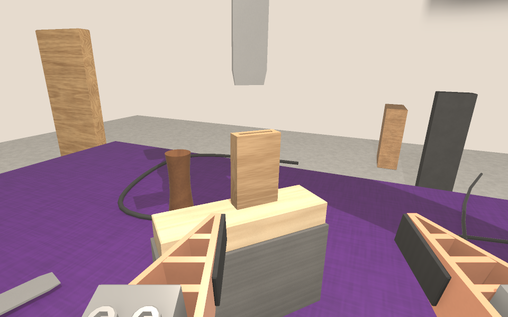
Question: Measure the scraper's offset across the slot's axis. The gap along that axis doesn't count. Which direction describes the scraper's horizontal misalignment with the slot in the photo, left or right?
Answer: Left

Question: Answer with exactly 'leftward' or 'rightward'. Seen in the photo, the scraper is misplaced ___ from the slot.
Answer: leftward

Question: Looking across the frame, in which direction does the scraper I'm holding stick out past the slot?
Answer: To the left.
